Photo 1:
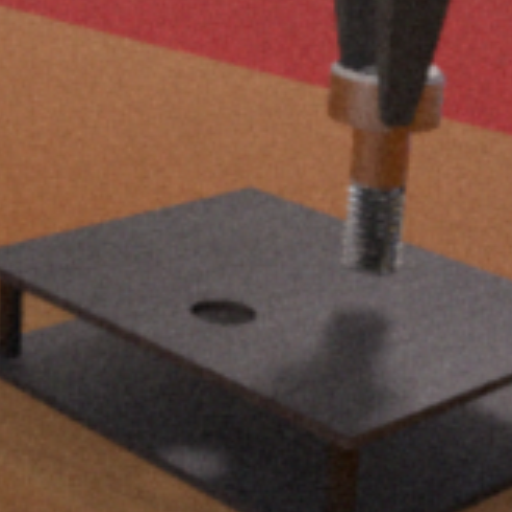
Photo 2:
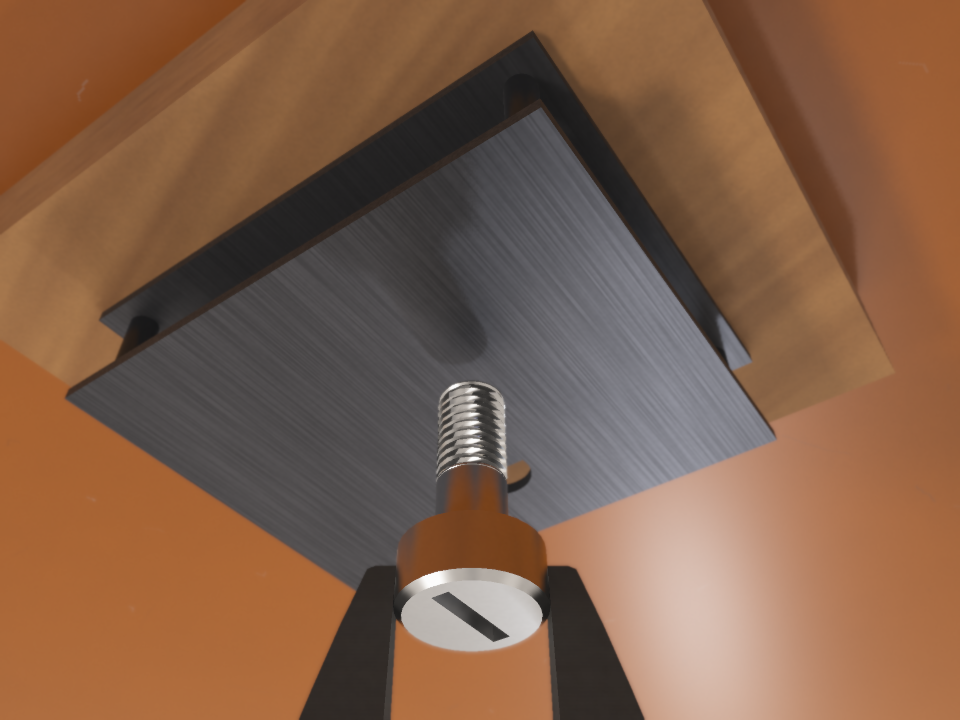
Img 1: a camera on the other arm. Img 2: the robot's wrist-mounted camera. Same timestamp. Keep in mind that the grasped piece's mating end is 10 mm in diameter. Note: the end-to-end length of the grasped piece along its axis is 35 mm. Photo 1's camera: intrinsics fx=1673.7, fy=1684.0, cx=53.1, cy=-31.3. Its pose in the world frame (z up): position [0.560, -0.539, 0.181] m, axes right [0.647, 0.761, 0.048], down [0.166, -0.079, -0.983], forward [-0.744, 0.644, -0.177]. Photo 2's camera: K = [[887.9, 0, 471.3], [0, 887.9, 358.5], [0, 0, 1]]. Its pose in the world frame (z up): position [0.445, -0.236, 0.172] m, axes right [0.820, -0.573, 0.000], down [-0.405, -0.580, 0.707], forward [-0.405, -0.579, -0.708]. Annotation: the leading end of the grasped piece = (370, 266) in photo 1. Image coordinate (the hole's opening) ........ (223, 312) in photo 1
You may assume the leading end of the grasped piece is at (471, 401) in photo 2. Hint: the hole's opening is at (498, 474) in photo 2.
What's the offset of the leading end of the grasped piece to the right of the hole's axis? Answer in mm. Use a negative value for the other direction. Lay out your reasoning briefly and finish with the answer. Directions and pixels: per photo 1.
Tip at (370, 266), hole at (223, 312)
Gap along the axis ≈ 6.7 mm
Pushed straight in, it lands at (367, 303)
Its miss has a component of 143.5 px right
Scale that way ≈ 5.93 px/mm
Offset = 143.5 / 5.93 = 24.2 mm
Final answer: 24.2

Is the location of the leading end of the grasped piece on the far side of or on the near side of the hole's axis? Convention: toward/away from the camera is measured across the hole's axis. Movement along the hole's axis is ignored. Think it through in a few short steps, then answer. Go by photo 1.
Photo 1: tip at (370, 266), hole at (223, 312)
Photo 2: tip at (471, 401), hole at (498, 474)
Let g be the gap along the axis, d the offset away from photo 1's camera, and s the offset to the right in photo 1
s ≈ 24.2 mm
In photo 1 it looks 10.0 mm out along the axis: 0.93 g + 0.36 d - 0.02 s = 10.0
In photo 2 it looks -3.7 mm across the axis (right is positive): -0.95 d + 0.3 s = -3.7
Solving: g = 6.8 mm, d = 11.5 mm
Final answer: far side
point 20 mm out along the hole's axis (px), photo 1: (231, 197)
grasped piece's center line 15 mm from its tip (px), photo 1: (378, 182)
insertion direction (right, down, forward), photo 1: [-0.05, 0.98, 0.18]
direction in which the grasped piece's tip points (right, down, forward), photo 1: [-0.05, 0.98, 0.18]
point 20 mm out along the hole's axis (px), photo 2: (501, 575)
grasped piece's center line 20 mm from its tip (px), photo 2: (471, 513)
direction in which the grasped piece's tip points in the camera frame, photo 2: [0.00, -0.71, 0.71]
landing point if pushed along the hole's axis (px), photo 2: (471, 369)

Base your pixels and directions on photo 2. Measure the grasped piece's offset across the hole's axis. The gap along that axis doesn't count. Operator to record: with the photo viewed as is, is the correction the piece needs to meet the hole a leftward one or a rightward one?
Rightward

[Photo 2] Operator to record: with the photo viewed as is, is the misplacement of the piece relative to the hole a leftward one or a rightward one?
Leftward
